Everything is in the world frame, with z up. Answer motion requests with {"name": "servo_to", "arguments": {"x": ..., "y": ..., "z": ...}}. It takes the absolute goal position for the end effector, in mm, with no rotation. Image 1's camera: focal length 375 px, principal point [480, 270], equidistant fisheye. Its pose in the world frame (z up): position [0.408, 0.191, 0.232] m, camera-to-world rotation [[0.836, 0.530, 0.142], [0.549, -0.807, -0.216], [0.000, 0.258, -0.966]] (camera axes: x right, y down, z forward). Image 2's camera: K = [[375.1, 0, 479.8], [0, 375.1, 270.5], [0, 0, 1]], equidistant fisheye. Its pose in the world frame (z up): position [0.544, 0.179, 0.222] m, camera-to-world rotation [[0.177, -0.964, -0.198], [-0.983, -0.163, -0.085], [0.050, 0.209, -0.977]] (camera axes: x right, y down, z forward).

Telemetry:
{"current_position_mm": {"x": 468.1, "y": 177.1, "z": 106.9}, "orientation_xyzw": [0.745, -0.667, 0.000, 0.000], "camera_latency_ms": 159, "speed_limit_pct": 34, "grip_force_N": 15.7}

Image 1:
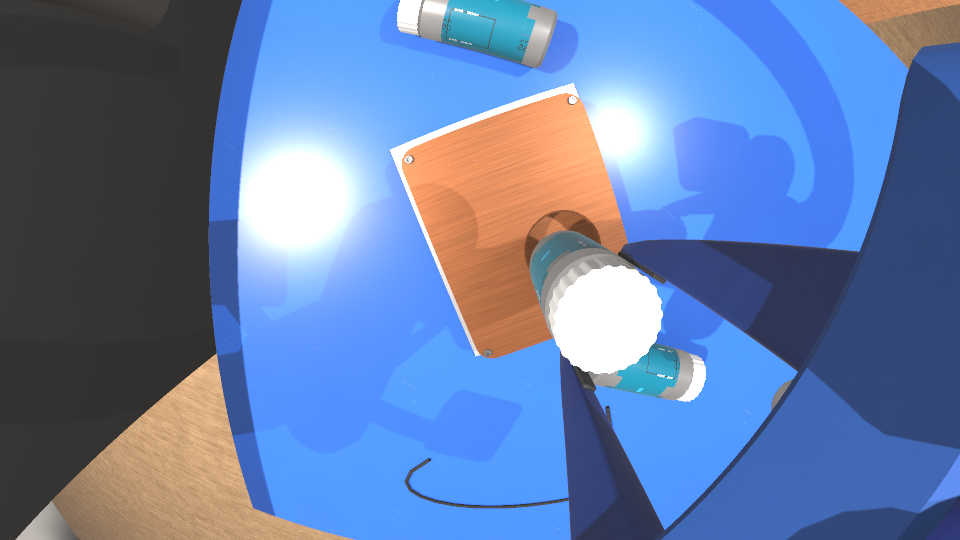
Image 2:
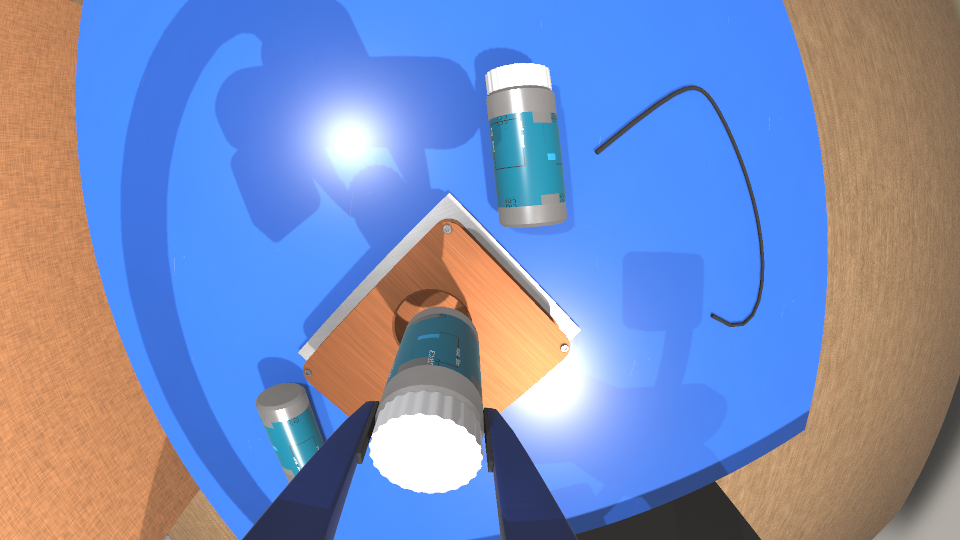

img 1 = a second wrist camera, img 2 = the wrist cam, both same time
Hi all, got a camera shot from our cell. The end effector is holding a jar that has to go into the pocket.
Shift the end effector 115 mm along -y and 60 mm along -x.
{"name": "servo_to", "arguments": {"x": 408.1, "y": 62.1, "z": 106.9}}
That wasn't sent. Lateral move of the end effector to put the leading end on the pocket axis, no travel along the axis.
{"name": "servo_to", "arguments": {"x": 467.3, "y": 182.9, "z": 106.9}}
